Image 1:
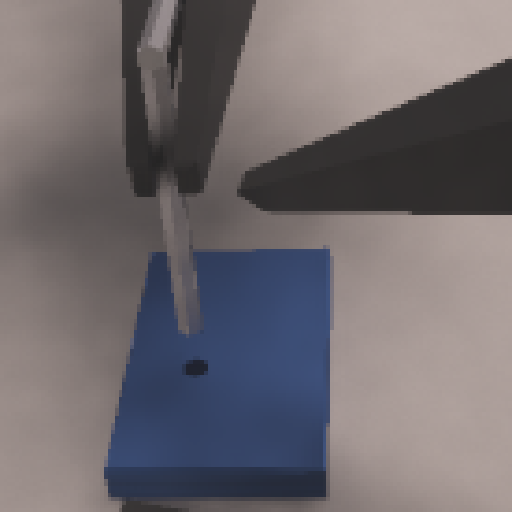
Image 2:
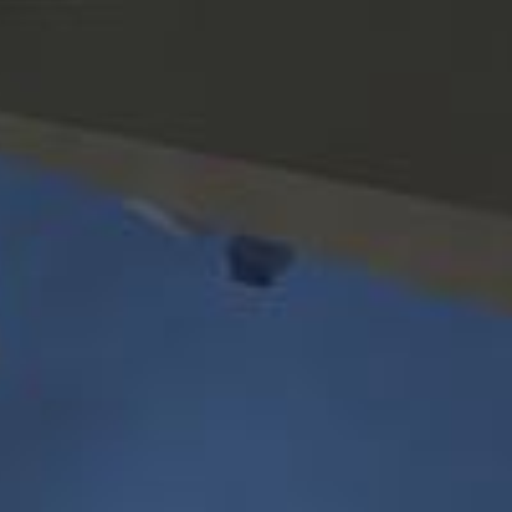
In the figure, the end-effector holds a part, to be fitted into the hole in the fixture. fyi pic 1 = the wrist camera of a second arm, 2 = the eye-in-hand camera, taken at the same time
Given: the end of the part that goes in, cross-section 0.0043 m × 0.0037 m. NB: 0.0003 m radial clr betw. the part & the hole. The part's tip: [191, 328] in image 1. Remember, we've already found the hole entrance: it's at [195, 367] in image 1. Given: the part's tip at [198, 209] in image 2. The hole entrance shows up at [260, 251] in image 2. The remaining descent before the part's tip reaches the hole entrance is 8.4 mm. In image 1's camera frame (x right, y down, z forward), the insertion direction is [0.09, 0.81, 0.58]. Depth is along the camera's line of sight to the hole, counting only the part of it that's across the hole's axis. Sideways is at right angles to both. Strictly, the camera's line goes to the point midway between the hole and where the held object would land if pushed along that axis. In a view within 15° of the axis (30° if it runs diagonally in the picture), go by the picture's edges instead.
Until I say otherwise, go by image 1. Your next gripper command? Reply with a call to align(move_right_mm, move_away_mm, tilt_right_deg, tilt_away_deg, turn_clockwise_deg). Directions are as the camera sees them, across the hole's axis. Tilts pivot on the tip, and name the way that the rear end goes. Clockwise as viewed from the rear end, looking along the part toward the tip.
align(-0.2, -0.2, 0, 0, 0)
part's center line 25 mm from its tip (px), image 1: [173, 201]
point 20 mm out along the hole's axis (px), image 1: [182, 273]
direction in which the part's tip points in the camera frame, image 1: [0.10, 0.81, 0.58]
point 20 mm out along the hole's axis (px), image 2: [102, 141]
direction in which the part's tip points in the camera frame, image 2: [0.51, 0.43, 0.75]
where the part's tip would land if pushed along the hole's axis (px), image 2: [262, 254]
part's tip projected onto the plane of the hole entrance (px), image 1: [196, 366]
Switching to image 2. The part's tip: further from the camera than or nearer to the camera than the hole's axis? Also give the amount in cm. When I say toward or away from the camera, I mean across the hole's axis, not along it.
0.0 cm
